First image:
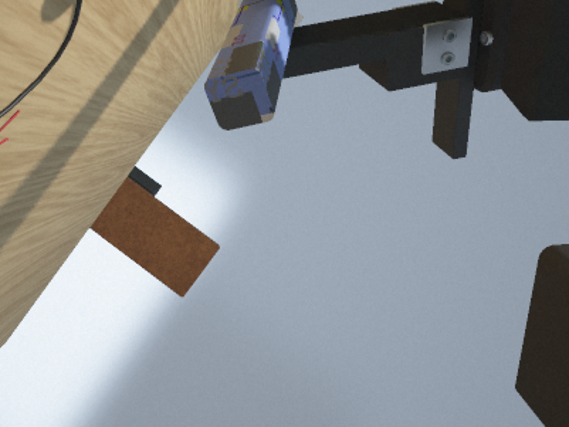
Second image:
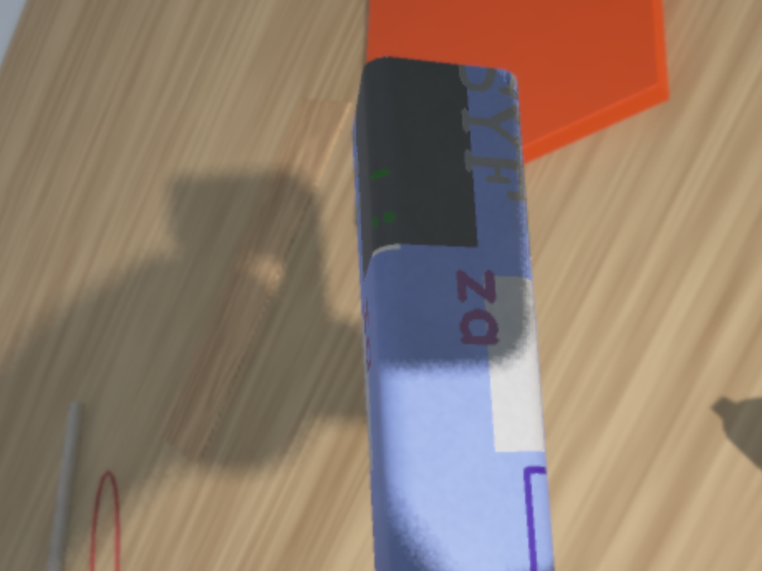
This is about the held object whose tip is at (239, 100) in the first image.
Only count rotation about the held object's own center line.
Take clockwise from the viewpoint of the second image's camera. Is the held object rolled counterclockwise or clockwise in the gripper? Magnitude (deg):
14° clockwise
